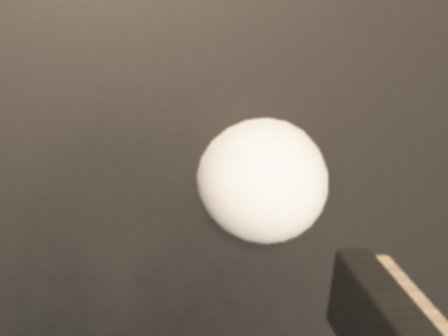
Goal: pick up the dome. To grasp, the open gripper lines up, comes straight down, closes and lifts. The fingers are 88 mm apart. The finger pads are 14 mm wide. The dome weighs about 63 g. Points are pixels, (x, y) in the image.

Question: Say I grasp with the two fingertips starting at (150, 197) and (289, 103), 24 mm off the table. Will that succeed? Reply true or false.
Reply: false
